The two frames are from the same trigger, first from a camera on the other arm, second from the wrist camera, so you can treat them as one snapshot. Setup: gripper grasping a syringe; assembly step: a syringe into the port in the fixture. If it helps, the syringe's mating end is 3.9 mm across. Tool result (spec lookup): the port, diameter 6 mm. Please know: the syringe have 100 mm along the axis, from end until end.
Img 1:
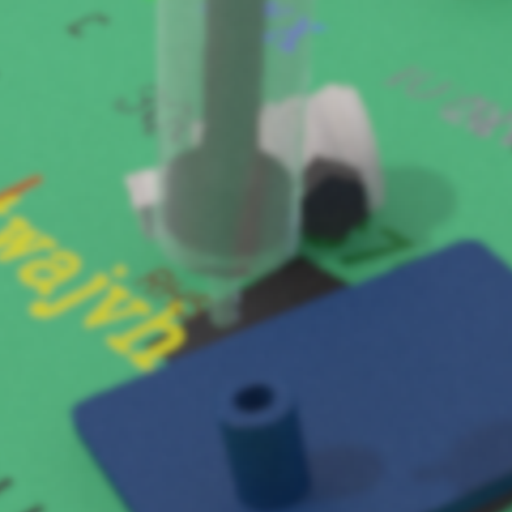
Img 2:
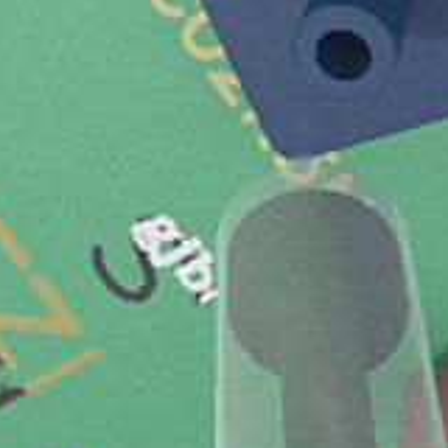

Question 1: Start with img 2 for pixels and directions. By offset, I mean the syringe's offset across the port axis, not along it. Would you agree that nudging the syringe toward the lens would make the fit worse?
No

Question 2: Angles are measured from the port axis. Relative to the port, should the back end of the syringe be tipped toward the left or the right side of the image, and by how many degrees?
Toward the left side, 12 degrees

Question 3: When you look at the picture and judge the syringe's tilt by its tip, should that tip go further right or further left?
The tip should go further right.

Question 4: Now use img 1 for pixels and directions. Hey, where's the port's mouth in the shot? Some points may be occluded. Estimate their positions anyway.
(254, 398)

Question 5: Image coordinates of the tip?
(223, 318)

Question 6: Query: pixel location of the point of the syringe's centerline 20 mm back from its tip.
(228, 184)

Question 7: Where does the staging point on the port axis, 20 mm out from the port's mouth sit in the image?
(227, 277)

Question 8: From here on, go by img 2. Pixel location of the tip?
(305, 168)

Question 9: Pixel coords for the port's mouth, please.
(343, 55)

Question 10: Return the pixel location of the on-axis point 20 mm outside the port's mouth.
(311, 151)

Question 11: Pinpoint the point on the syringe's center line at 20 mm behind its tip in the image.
(317, 300)

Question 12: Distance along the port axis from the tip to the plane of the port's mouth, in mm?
16.6 mm

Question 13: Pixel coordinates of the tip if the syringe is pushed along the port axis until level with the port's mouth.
(331, 88)

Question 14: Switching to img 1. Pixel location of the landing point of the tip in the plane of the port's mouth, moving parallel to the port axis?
(246, 418)

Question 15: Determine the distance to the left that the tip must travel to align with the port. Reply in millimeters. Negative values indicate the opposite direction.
-1.6

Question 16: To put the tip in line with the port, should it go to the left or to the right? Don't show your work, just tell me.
right
